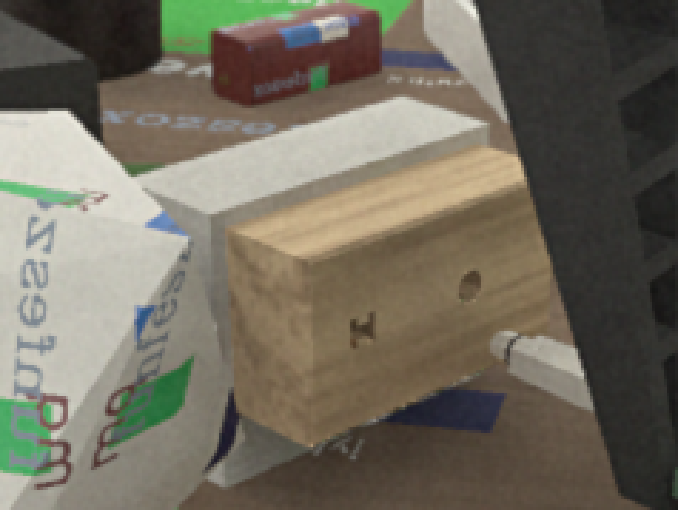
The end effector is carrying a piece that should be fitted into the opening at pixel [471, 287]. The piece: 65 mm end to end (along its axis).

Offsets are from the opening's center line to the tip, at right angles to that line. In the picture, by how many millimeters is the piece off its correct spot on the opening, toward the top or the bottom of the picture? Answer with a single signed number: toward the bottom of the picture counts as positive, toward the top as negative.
+6.0 mm
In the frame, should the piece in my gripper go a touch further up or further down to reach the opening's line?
up
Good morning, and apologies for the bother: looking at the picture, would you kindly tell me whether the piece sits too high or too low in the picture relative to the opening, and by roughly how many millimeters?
Too low, by 6.0 mm
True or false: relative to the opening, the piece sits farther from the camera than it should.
True
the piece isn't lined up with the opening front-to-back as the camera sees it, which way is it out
back, away from the camera
